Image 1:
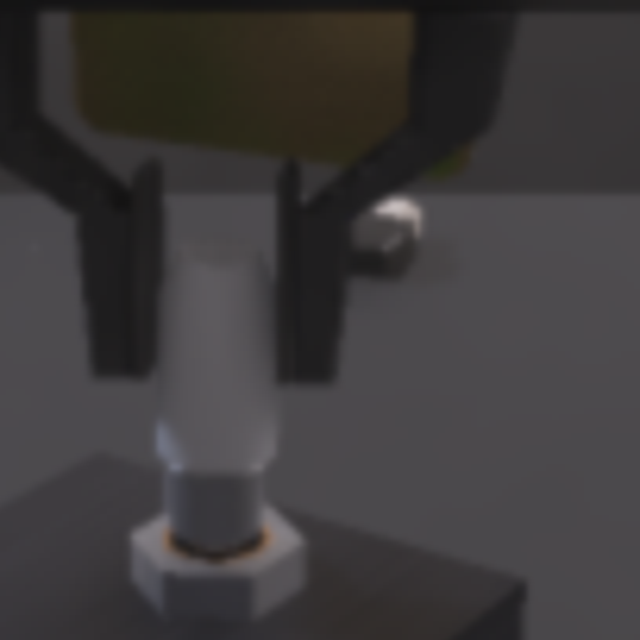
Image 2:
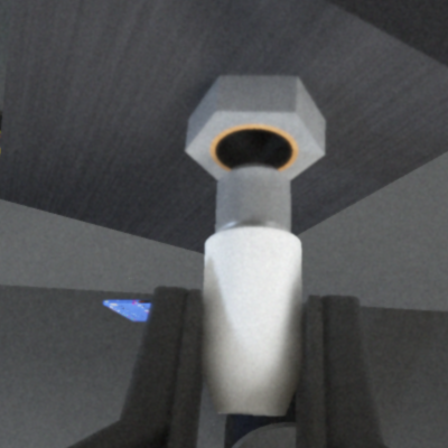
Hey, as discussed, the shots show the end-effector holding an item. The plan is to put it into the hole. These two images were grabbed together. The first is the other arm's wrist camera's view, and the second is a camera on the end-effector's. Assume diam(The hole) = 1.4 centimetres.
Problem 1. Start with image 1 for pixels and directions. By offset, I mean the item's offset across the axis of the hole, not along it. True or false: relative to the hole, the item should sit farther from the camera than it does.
True
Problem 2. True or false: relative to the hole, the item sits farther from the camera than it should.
False
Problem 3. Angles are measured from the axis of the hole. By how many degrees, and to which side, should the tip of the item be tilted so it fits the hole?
2.5° to the right
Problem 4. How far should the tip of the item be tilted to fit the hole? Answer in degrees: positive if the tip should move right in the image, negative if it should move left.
+2.5°
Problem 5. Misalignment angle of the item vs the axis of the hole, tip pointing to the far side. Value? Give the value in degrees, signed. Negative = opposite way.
2.4
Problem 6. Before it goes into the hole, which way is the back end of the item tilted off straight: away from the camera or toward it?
The back end is tilted 2.4° toward the camera.
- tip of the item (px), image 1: (215, 534)
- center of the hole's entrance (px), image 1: (217, 537)
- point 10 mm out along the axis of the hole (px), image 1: (214, 474)
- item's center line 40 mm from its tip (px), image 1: (219, 270)
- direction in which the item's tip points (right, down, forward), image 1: [-0.01, 0.92, 0.40]
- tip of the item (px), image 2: (253, 176)
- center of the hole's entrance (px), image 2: (253, 152)
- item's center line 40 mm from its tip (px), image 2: (250, 395)
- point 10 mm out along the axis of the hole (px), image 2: (250, 201)
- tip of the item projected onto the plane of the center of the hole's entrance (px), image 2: (254, 165)
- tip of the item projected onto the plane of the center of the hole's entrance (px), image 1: (215, 550)
